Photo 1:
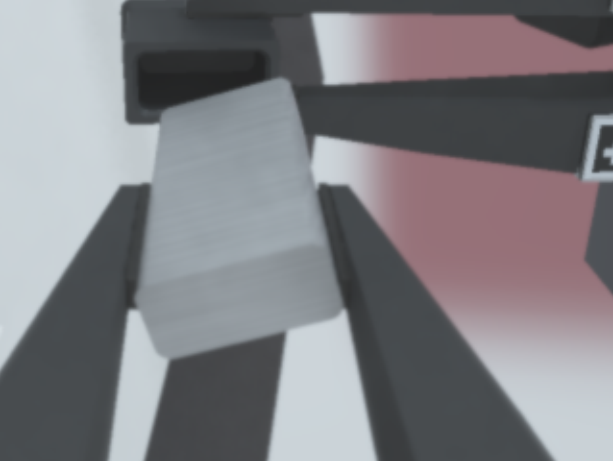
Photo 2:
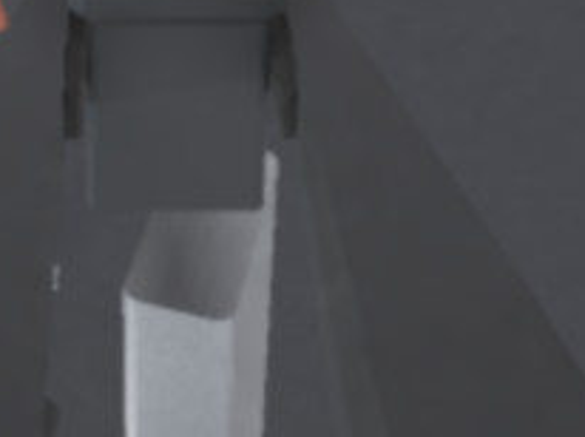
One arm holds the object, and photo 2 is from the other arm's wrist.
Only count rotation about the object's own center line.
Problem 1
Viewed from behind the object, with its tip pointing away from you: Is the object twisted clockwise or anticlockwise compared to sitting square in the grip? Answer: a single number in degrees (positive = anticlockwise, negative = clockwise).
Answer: 16.9

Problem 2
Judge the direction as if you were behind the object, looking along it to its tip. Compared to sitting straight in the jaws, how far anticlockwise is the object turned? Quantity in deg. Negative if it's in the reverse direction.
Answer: 16.9
